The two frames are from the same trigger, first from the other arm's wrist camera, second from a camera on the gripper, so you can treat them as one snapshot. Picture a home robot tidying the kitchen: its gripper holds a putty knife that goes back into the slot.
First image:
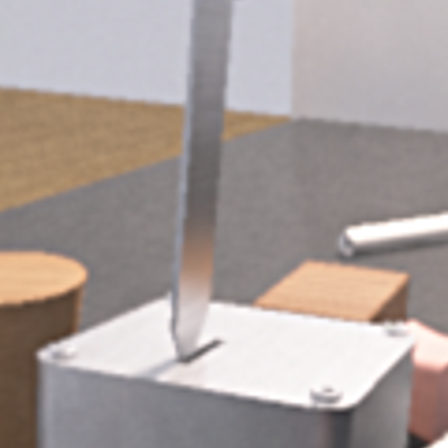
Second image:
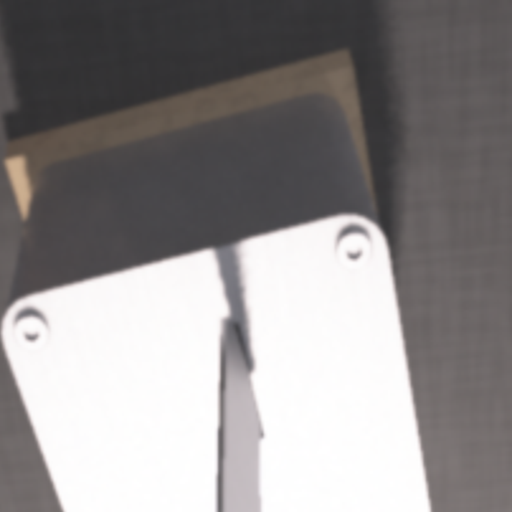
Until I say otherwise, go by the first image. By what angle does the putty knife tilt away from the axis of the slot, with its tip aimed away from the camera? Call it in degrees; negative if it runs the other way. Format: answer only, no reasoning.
+1.2

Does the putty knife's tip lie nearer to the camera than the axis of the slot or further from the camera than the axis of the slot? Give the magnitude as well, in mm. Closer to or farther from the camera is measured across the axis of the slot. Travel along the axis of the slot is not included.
5.3 mm nearer

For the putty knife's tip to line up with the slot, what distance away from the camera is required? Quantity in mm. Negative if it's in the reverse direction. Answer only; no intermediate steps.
+5.3

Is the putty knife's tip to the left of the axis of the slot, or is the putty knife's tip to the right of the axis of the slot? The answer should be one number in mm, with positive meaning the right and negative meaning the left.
-3.0

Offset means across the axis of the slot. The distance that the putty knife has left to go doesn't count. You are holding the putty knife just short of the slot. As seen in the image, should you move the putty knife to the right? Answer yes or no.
Yes

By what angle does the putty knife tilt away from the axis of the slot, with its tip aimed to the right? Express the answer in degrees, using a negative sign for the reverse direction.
-1.8

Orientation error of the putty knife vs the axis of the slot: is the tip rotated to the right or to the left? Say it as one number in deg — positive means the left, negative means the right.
+1.8

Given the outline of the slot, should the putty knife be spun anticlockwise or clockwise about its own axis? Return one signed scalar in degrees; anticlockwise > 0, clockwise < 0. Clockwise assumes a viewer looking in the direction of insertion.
-3.9

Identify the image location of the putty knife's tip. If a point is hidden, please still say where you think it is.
(187, 356)

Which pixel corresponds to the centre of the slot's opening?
(201, 351)

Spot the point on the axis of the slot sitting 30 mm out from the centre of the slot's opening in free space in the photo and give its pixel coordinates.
(207, 213)

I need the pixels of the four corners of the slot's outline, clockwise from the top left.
(173, 362), (214, 338), (228, 340), (187, 364)

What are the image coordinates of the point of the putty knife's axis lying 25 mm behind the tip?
(196, 240)

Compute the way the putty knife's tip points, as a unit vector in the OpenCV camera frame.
[-0.09, 0.95, 0.29]

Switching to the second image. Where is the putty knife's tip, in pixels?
(240, 352)

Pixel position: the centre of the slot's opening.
(244, 384)

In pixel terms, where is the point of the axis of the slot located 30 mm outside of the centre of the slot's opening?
(251, 465)

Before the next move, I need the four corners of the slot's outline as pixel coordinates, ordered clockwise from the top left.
(220, 326), (239, 322), (267, 438), (249, 443)

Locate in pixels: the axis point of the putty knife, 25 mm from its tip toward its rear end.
(240, 417)

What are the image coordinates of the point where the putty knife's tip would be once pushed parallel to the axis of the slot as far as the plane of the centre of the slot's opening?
(240, 351)

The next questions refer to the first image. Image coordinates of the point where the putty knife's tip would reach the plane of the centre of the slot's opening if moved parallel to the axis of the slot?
(187, 357)

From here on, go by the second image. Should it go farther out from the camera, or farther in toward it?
Farther out from the camera, 6.1 mm.

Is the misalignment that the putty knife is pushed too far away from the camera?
No
